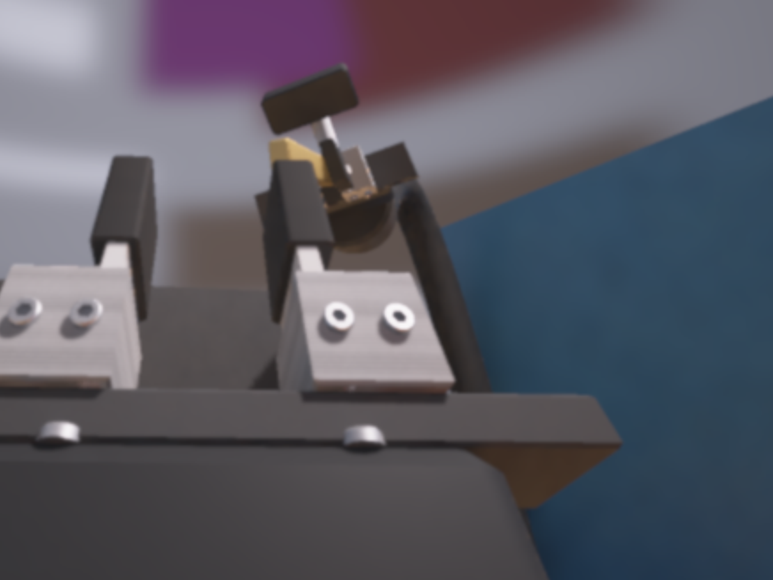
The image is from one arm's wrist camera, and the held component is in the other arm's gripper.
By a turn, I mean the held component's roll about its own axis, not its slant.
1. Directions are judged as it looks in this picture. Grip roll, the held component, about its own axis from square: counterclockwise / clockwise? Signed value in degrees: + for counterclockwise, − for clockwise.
-12
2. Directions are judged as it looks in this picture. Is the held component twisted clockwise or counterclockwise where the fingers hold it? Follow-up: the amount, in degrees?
clockwise, 12°
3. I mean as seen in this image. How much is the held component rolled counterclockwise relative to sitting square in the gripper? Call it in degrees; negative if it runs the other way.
-12
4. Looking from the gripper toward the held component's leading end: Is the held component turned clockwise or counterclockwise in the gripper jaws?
counterclockwise
